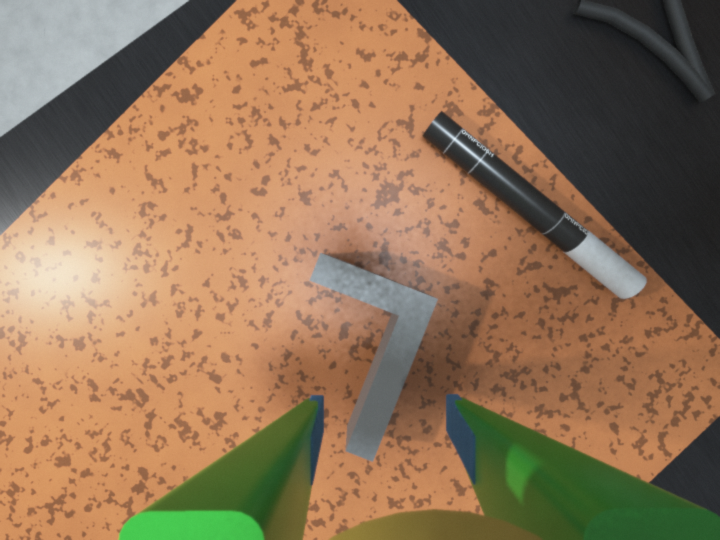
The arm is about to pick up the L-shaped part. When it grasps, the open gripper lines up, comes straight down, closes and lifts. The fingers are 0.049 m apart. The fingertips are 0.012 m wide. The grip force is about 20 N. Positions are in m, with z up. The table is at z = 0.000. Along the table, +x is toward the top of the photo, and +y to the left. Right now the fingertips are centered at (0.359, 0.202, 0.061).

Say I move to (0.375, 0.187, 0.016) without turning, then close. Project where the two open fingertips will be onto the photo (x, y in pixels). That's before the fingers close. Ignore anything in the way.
(360, 348) and (453, 348)

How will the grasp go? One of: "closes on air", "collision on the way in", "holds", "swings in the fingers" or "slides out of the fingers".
holds

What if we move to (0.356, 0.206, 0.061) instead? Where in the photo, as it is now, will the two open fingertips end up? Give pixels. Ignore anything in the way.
(313, 421) and (435, 420)

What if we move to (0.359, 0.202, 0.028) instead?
(330, 386) and (430, 385)
